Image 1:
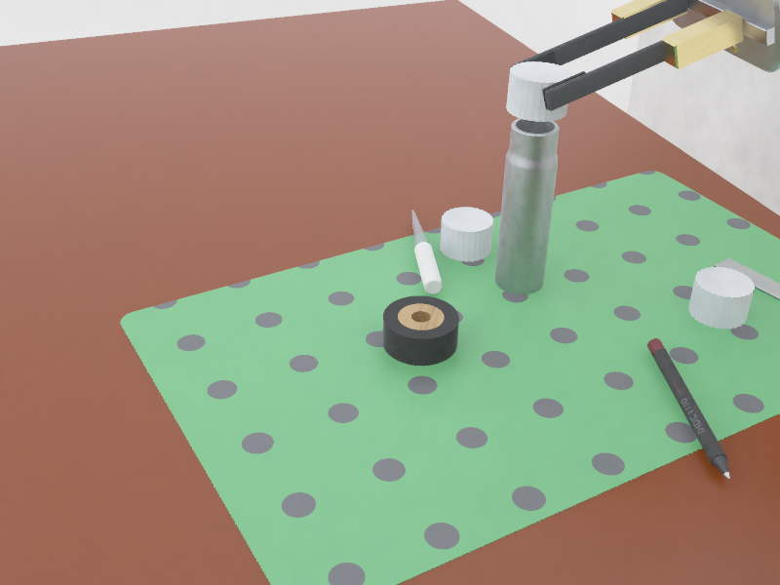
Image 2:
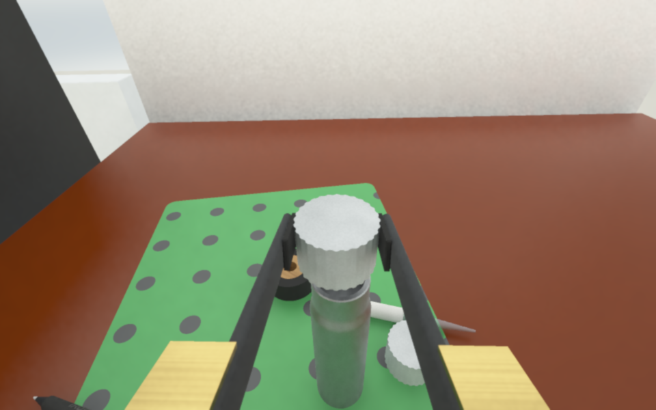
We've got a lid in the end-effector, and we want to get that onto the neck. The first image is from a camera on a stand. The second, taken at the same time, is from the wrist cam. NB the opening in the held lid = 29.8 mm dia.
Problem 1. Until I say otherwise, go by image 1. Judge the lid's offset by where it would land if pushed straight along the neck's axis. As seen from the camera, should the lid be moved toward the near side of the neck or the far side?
far

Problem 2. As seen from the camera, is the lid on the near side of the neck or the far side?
near

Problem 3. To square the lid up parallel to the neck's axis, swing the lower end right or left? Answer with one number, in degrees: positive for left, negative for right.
-1

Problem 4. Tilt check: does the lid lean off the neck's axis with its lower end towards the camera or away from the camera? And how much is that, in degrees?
Towards, 1°
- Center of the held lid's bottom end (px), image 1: (536, 110)
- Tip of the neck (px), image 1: (535, 125)
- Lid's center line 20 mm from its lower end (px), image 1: (540, 77)
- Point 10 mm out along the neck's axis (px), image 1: (536, 109)
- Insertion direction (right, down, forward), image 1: [-0.01, 0.84, 0.55]
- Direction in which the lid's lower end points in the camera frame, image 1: [-0.03, 0.84, 0.54]
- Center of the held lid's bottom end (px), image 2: (336, 258)
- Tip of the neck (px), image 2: (340, 276)
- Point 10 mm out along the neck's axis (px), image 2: (340, 261)
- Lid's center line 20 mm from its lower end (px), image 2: (336, 225)
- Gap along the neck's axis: 11 mm
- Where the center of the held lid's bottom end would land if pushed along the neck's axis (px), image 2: (336, 273)
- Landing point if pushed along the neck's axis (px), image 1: (534, 127)

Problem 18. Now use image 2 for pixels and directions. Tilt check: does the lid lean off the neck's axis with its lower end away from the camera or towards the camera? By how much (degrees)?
Away, 1°
